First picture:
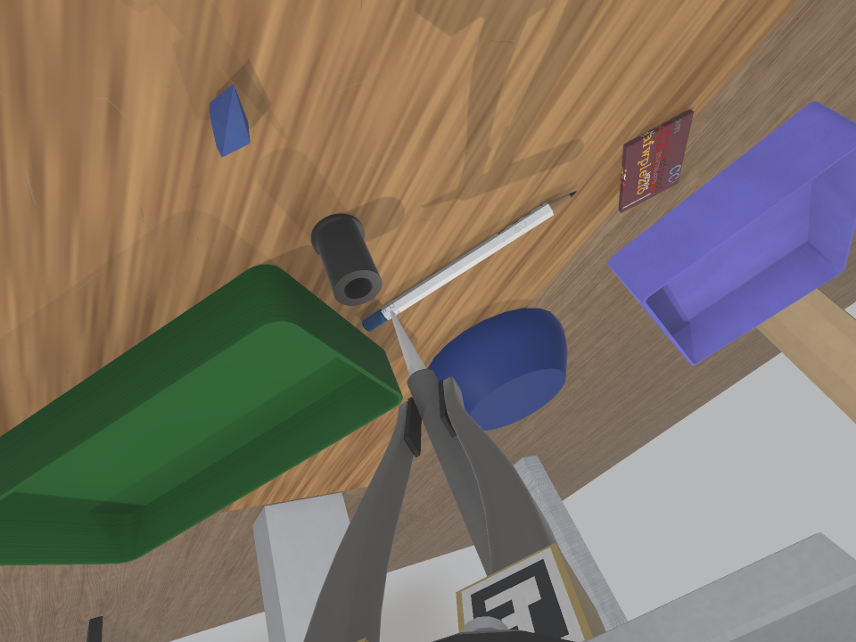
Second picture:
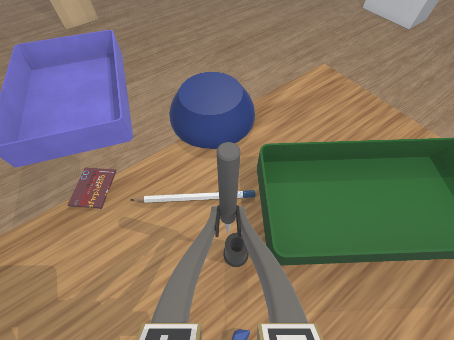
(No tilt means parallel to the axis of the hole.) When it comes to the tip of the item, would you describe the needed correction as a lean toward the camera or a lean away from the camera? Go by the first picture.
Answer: Away
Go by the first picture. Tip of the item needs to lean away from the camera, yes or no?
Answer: Yes
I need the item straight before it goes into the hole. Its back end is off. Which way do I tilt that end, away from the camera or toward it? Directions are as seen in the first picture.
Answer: Toward the camera.
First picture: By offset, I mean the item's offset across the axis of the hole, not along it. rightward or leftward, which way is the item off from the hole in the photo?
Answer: rightward
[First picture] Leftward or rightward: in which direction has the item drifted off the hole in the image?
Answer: Rightward
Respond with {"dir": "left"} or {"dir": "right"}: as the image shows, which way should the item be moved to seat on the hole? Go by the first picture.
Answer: {"dir": "left"}
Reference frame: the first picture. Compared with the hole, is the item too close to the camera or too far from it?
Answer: Too far
